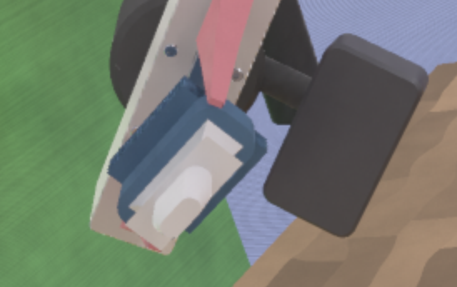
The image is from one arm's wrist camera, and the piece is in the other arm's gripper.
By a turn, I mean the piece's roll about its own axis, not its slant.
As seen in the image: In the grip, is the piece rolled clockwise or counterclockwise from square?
clockwise
